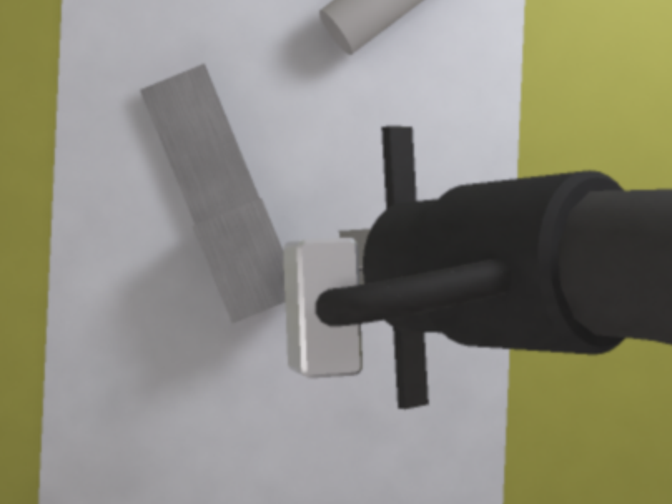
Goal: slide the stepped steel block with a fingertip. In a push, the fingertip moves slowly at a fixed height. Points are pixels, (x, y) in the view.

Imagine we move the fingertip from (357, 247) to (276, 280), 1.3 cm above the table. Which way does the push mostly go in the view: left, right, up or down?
left

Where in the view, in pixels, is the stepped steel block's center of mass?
(235, 232)

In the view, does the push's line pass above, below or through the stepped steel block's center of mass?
Below it

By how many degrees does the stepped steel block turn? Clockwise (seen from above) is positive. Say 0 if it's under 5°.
10
